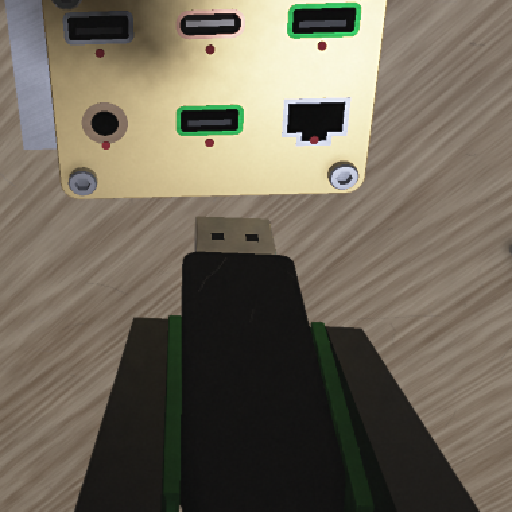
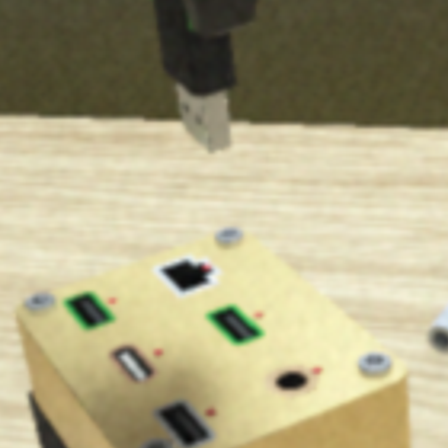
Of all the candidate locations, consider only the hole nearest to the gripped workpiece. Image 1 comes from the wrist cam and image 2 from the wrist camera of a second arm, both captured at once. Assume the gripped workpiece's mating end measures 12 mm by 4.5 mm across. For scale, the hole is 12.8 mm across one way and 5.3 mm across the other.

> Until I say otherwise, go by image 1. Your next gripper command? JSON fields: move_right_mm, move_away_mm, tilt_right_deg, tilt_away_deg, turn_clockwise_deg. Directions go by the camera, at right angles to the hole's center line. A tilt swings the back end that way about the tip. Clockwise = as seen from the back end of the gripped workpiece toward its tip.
{"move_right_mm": -0.2, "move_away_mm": 0.3, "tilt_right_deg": 3, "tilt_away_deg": 2, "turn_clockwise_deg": -2}

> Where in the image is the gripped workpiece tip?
(231, 228)

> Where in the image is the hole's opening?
(209, 120)

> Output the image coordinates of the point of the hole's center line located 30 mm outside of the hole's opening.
(223, 193)

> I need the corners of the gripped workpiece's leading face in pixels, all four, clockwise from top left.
(195, 215), (269, 218), (267, 241), (194, 238)

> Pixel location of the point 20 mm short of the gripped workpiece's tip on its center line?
(240, 312)

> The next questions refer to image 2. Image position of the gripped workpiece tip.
(207, 138)

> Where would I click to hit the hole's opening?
(234, 324)

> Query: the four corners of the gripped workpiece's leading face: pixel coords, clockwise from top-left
(183, 128), (205, 121), (232, 147), (210, 154)

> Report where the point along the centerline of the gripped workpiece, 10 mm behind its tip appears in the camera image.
(201, 88)

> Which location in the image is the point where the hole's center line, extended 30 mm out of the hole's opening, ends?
(216, 191)

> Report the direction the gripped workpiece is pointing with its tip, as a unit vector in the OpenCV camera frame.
[0.11, 0.81, 0.57]

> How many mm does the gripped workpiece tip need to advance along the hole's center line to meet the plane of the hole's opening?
41 mm

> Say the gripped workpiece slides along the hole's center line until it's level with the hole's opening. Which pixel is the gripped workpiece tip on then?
(232, 324)

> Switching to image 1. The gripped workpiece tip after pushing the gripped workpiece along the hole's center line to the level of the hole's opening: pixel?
(210, 119)

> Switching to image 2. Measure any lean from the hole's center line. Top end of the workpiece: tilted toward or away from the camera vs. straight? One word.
toward

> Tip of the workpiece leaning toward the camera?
No
